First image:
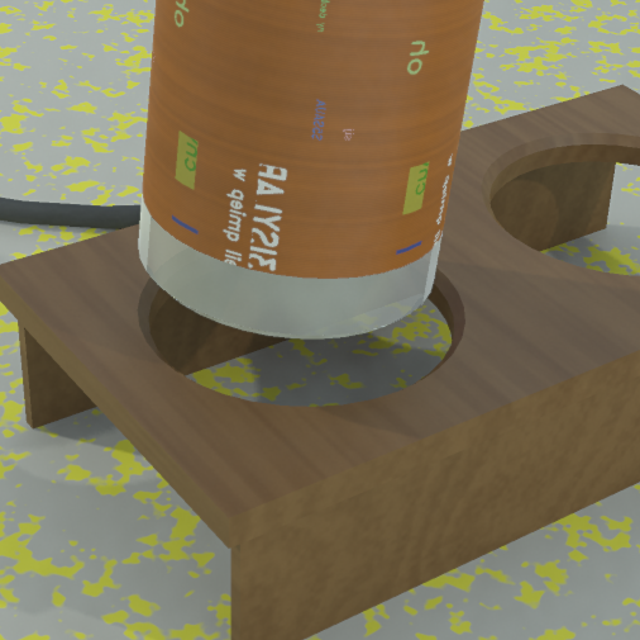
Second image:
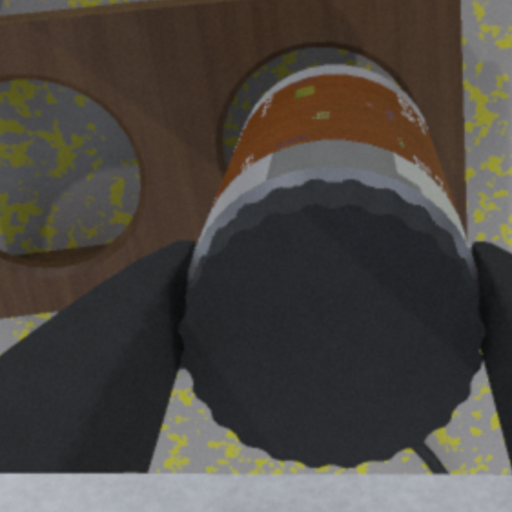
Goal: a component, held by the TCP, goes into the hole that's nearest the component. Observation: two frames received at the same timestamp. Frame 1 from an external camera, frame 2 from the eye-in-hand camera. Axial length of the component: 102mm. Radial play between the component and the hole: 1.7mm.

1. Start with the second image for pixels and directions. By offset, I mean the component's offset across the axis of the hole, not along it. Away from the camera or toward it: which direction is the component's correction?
Toward the camera.
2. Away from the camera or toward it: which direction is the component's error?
Away from the camera.
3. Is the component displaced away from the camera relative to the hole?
Yes
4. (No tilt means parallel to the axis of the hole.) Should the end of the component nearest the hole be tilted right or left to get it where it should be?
left
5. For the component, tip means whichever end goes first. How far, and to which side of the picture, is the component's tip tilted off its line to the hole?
6° to the right
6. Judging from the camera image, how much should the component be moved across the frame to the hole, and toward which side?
3.3 mm toward the left
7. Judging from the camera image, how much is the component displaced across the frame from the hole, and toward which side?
3.3 mm toward the right
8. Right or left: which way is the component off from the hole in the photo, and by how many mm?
Right, 3.3 mm
